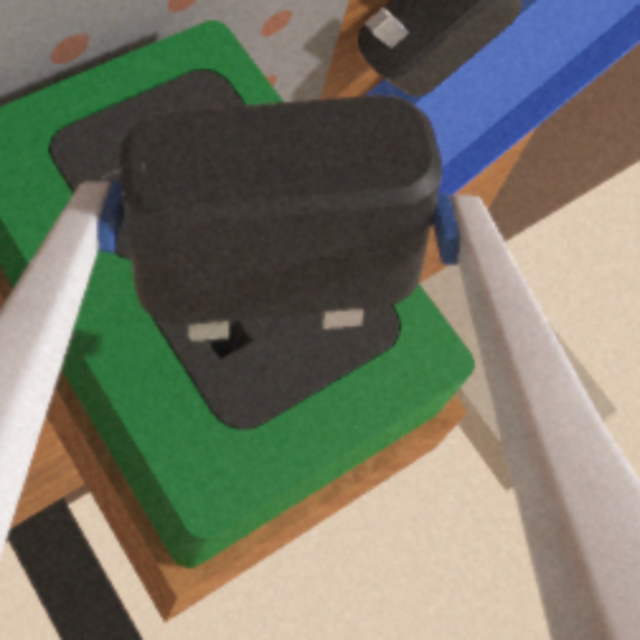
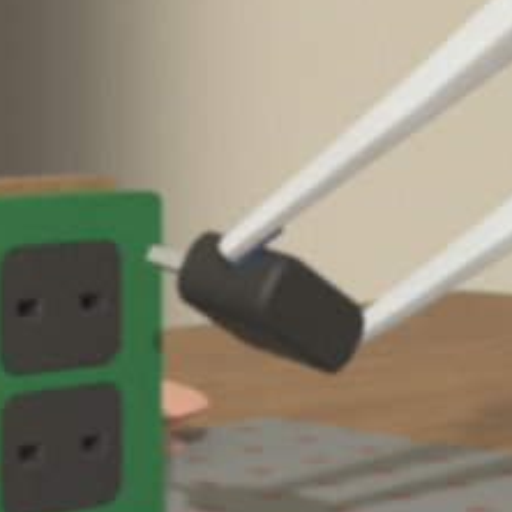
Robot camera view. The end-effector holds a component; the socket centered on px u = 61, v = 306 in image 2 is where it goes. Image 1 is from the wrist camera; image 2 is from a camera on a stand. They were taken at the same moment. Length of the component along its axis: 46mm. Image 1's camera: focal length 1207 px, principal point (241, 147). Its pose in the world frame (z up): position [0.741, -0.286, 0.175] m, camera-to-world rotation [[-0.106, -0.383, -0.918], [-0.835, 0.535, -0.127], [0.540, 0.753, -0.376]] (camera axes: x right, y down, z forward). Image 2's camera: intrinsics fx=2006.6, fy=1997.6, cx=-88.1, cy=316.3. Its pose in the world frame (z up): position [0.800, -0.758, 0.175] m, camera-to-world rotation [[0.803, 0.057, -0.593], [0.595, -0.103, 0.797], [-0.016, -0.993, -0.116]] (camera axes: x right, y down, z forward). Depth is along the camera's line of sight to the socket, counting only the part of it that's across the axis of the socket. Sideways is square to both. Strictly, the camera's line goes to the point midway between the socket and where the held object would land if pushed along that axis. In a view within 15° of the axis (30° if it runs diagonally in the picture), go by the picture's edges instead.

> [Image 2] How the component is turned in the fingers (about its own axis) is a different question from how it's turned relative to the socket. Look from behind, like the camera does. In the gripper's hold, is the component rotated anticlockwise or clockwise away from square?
It's rotated anticlockwise by 8.6 degrees.
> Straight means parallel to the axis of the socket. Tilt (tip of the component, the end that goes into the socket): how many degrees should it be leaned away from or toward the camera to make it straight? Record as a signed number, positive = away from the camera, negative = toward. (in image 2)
5.9°
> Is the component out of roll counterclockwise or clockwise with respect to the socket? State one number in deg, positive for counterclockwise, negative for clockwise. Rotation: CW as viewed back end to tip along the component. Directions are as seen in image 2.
-27.8
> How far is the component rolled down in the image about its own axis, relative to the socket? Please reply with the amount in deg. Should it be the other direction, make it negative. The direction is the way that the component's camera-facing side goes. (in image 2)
-27.8
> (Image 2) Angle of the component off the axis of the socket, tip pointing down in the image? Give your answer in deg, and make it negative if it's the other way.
-9.5
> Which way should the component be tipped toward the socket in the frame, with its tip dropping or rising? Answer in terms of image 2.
dropping
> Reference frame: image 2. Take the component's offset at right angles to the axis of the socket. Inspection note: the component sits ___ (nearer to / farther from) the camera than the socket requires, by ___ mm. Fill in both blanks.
Farther from, 12.2 mm
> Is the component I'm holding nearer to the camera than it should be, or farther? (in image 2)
It's farther than it should be.
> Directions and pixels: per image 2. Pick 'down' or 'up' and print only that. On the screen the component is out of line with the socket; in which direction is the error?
up
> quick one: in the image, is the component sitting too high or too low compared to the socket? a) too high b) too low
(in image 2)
a
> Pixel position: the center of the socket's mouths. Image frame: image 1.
(275, 312)
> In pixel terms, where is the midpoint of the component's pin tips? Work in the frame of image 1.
(274, 324)
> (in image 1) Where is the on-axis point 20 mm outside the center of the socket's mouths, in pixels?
(295, 266)
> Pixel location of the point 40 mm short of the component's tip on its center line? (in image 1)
(279, 176)
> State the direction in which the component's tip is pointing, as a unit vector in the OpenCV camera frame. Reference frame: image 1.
[0.00, 0.63, 0.78]
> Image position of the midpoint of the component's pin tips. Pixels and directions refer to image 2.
(178, 272)
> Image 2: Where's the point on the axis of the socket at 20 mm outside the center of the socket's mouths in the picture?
(110, 313)
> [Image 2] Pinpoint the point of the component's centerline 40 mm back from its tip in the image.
(297, 311)
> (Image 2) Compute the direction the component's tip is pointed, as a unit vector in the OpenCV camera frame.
[-0.63, -0.26, 0.73]
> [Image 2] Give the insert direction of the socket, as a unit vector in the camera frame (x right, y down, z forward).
[-0.58, -0.09, 0.81]
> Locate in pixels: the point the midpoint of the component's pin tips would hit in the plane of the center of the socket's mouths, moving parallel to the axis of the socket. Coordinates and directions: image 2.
(100, 265)
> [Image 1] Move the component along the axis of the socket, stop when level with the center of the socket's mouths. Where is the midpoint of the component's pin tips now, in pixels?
(245, 391)
